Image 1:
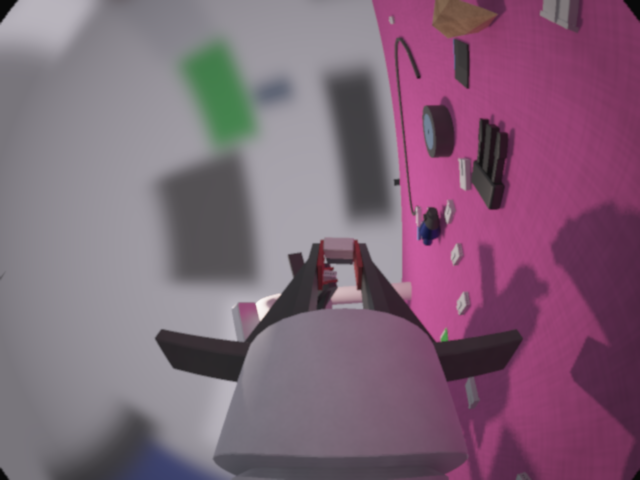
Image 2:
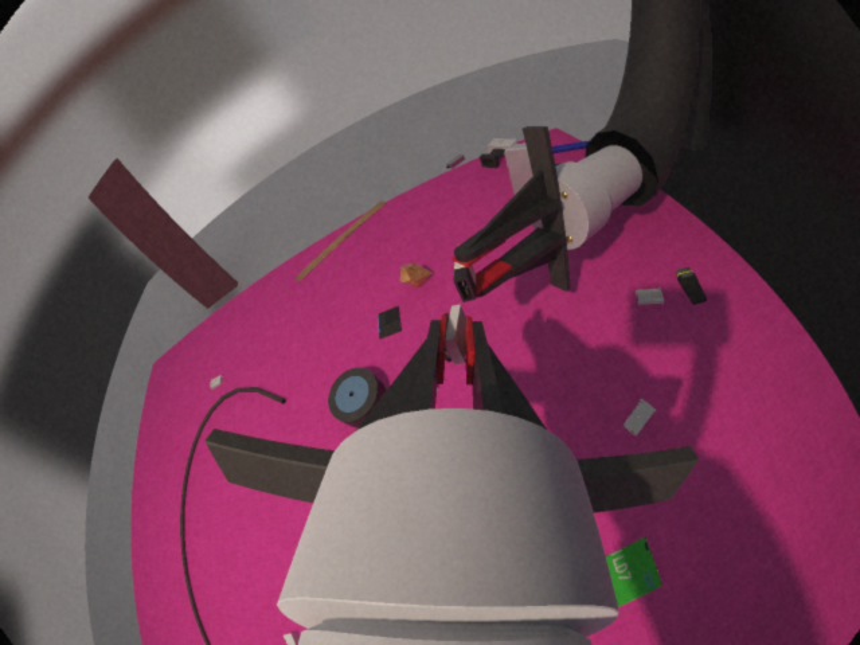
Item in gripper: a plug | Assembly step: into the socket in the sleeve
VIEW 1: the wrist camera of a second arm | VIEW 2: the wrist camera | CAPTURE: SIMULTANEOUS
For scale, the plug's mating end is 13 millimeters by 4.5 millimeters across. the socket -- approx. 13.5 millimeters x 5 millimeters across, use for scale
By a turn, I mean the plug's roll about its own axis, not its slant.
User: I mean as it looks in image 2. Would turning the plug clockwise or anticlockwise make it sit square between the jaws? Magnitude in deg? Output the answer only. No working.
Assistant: 21 deg clockwise
